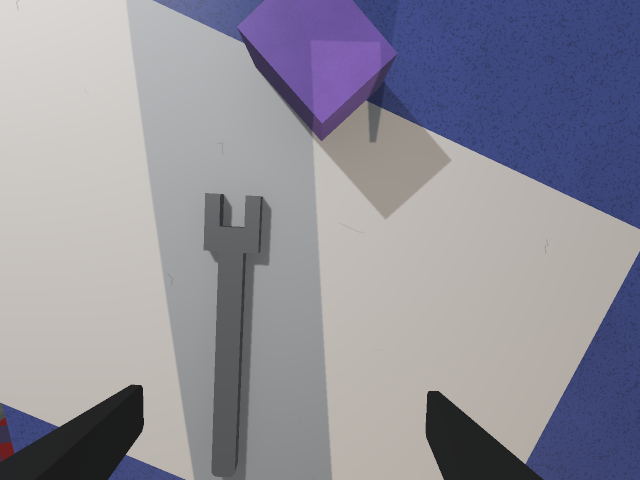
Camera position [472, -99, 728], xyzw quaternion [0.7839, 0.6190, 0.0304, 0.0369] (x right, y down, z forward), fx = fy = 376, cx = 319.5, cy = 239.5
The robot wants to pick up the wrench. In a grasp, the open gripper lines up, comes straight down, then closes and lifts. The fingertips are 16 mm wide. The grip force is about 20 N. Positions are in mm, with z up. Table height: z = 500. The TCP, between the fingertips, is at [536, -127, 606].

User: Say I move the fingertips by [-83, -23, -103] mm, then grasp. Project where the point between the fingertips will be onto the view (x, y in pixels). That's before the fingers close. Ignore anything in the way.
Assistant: [228, 193]

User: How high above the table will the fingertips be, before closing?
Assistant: 4 mm

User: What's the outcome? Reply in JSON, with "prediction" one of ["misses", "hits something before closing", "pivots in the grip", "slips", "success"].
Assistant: {"prediction": "success"}
